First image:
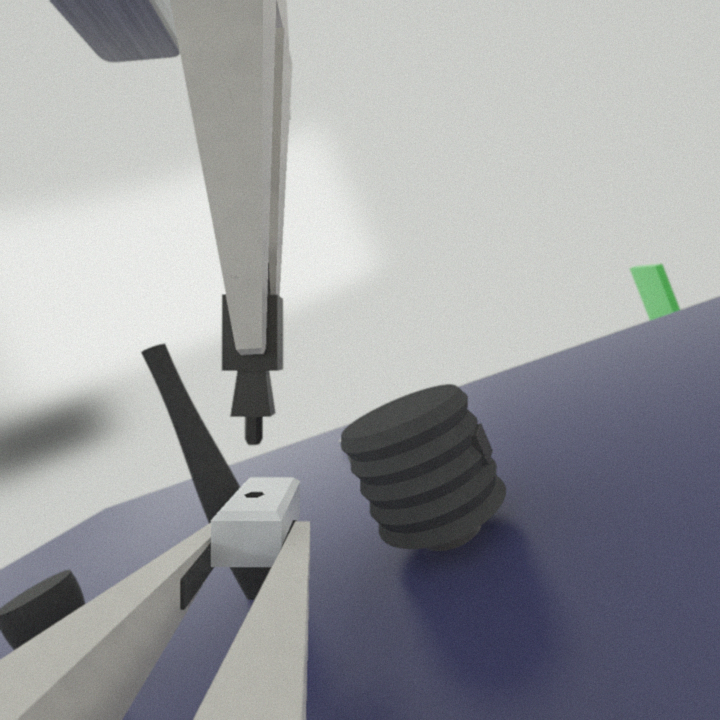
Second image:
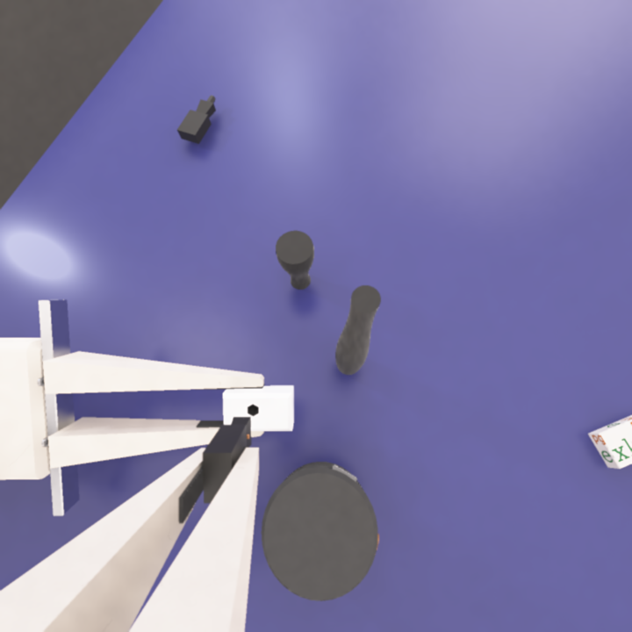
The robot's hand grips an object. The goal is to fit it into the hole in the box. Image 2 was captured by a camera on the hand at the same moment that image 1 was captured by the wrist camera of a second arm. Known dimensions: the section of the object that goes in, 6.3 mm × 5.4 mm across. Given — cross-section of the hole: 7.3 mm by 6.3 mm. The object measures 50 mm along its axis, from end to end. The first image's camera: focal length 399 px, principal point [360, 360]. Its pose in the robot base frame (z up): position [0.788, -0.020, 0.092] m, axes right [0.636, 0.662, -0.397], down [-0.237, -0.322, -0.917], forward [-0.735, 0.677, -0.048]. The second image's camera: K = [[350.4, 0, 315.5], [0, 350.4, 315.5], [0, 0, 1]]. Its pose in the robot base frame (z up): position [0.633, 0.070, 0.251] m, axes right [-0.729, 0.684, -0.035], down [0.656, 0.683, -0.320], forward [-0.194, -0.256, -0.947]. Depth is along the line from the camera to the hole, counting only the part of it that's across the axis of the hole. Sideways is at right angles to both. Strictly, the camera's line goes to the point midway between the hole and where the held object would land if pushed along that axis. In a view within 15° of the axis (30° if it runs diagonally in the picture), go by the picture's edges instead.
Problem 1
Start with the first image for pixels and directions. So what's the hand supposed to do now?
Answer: It's lined up and straight, so slide it straight in.
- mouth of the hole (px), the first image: [254, 494]
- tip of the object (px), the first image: [253, 444]
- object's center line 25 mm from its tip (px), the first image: [253, 370]
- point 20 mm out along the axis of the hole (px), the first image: [254, 436]
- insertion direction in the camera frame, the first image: [0.00, 1.00, 0.01]
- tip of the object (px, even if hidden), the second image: [246, 422]
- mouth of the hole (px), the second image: [253, 410]
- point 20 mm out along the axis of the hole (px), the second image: [245, 424]
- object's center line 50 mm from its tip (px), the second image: [217, 478]
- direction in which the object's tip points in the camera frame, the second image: [0.01, -0.09, 1.00]
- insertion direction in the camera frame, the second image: [0.00, -0.08, 1.00]
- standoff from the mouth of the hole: 0.0172 m
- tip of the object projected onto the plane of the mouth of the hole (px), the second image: [253, 409]
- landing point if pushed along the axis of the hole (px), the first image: [253, 494]
